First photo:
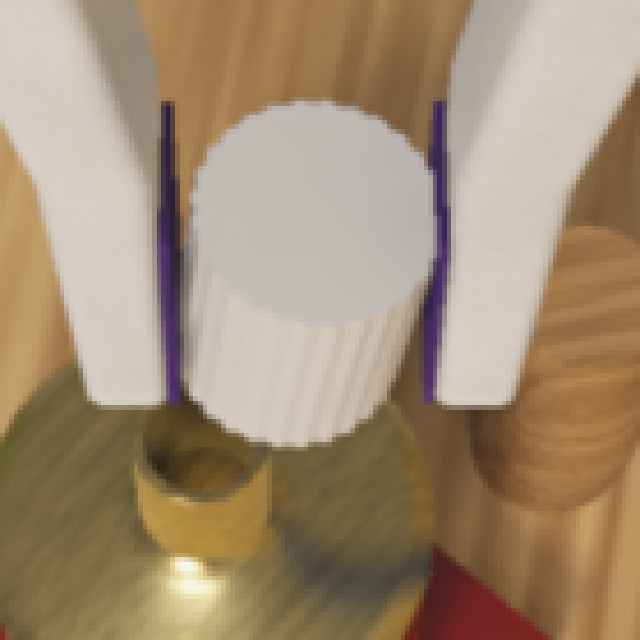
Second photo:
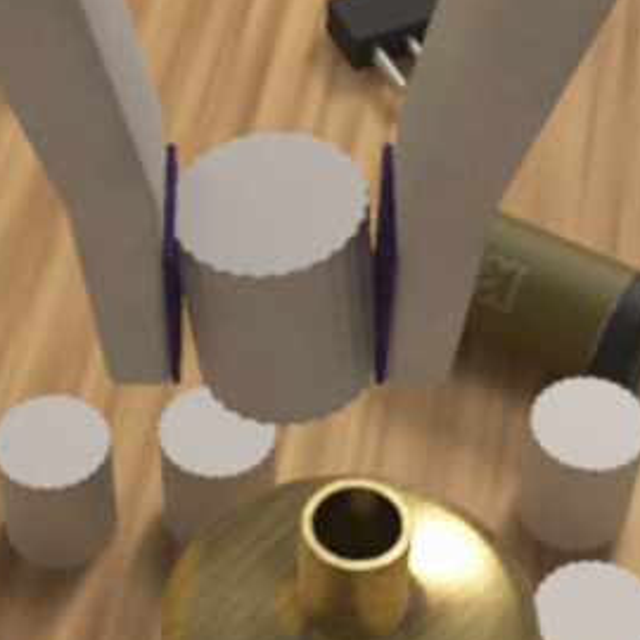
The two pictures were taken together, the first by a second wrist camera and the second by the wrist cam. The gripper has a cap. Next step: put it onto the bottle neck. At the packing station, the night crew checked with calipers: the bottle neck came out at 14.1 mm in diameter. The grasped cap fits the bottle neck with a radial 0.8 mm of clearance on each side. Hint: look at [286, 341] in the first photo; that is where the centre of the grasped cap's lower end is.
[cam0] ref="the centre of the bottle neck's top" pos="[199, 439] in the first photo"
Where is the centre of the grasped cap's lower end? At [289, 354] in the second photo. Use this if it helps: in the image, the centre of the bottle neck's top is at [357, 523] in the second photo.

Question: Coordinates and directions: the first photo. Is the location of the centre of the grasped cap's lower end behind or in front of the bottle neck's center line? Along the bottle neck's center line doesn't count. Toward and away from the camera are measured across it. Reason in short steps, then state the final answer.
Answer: The first photo: lower end at [286, 341], bottle neck at [199, 439]
The second photo: lower end at [289, 354], bottle neck at [357, 523]
Let g be the gap along the axis, d the offset away from the first photo's camera, and s the offset to the right in the first photo
s ≈ 8.6 mm
In the first photo it looks 8.1 mm out along the axis: 0.38 g + 0.92 d - 0.04 s = 8.1
In the second photo it looks 18.3 mm out along the axis: 0.58 g - 0.81 d - 0.11 s = 18.3
Solving: g = 29.2 mm, d = -2.9 mm
So: in front
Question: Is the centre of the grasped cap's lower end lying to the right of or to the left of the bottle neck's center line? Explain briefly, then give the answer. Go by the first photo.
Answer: Lower end at [286, 341], bottle neck at [199, 439]
Gap along the axis ≈ 28.9 mm
Pushed straight on, it lands at [285, 462]
Its miss has a component of 85.0 px to the right
Scale that way ≈ 9.89 px/mm
Offset = 85.0 / 9.89 = 8.6 mm
So: right
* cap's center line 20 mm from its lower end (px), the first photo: [312, 236]
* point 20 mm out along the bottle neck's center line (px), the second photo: [364, 421]
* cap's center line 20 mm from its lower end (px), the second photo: [271, 229]
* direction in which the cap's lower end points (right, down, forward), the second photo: [0.11, 0.59, 0.80]
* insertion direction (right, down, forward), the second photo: [0.01, 0.60, 0.80]
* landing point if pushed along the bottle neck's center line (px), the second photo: [286, 506]
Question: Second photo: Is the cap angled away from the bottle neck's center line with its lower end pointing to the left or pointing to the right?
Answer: right
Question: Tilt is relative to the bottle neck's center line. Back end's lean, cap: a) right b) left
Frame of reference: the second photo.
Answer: b
